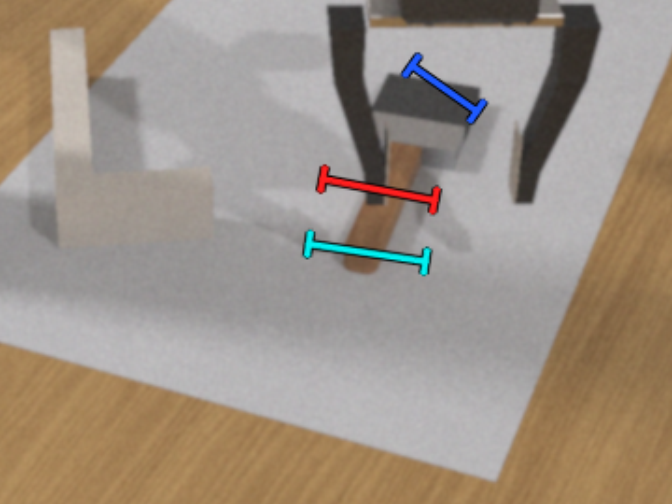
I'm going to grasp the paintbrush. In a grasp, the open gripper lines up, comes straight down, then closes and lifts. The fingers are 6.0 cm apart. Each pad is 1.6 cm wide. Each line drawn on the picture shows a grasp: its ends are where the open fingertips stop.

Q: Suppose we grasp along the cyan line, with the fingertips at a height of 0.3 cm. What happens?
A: It's held firmly, and lifts cleanly.
